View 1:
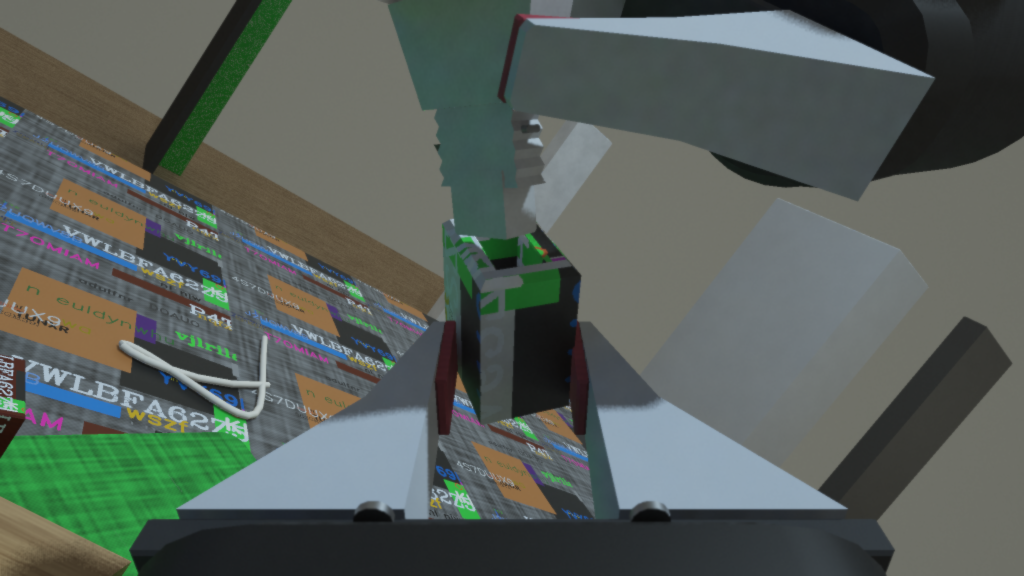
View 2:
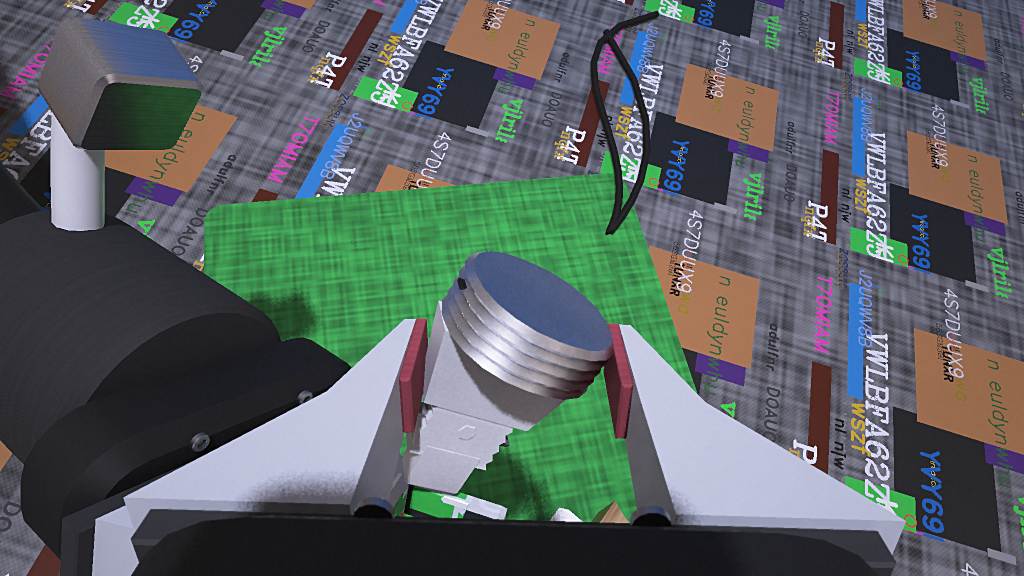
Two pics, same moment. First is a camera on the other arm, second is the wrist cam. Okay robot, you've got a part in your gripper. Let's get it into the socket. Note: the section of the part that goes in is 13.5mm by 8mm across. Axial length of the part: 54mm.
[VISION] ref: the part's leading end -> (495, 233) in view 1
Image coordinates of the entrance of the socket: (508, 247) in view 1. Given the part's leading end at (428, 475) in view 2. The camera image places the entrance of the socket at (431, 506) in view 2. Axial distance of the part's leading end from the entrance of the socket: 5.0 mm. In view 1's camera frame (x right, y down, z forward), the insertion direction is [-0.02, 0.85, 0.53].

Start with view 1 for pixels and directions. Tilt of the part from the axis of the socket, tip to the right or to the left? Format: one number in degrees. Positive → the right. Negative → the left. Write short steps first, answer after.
Tip at (495, 233)
30 mm back along its center line: (481, 63)
If it were straight, that would be at (497, 67)
The difference has a component of 17.1 px to the left
At about 5.95 px/mm, that's 17.1 / 5.95 = 2.9 mm
Its back end leans asin(2.9 / 30) = 6° that way, so its tip points to the right
So: 6
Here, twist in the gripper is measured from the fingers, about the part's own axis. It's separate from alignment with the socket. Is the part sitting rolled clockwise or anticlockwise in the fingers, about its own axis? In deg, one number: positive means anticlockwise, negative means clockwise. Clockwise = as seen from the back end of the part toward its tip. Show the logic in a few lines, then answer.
Across its tip, its midline runs from (480, 237) to (509, 229)
Square in the fingers, that would run from (477, 236) to (512, 230)
So it's rolled about 15° anticlockwise
So: 15
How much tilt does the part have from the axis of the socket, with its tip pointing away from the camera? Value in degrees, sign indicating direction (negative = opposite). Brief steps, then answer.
If it were straight, the part would be seen about 63° from end-on
It's seen about 80° from end-on
Its back end leans 80 - 63 = 17° further from the camera, so its tip points nearer to the camera
So: -17
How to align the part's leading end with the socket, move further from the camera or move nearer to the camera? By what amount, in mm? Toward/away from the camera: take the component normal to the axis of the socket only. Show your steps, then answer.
View 1: tip at (495, 233), socket at (508, 247)
View 2: tip at (428, 475), socket at (431, 506)
Let g be the gap along the axis, d the offset away from view 1's camera, and s the offset to the right in view 1
s ≈ -2.5 mm
In view 1 it looks 2.6 mm out along the axis: 0.88 g + 0.47 d + 0.01 s = 2.6
In view 2 it looks -2.2 mm across the axis (right is positive): 0.87 d - 0.5 s = -2.2
Solving: g = 5.1 mm, d = -4.0 mm
So: 4.0 mm further
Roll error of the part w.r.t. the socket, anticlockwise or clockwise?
anticlockwise
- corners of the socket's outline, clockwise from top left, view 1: (474, 233), (518, 227), (544, 262), (496, 269)
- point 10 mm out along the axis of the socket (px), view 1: (509, 200)
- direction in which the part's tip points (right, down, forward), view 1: [0.07, 0.97, 0.25]
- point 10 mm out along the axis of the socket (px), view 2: (438, 471)
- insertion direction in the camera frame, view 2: [-0.21, 0.91, 0.35]
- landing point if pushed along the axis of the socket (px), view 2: (425, 493)
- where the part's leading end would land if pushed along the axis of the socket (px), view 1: (495, 257)
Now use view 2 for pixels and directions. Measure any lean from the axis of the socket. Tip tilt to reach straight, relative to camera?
4° toward the camera.
